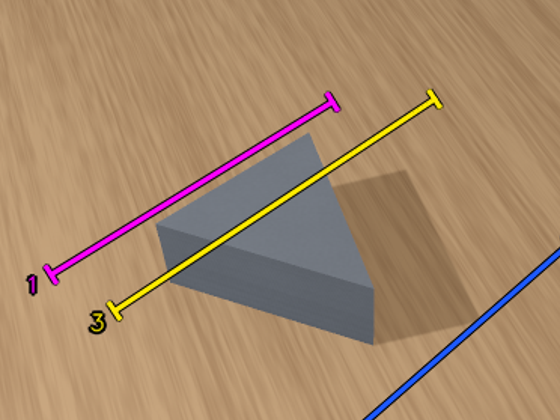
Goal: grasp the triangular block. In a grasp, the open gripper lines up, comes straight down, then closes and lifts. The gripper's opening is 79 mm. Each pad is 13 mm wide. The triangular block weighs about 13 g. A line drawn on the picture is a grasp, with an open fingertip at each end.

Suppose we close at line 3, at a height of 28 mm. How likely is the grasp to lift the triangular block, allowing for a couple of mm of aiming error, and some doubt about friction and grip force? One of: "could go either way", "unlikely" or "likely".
unlikely
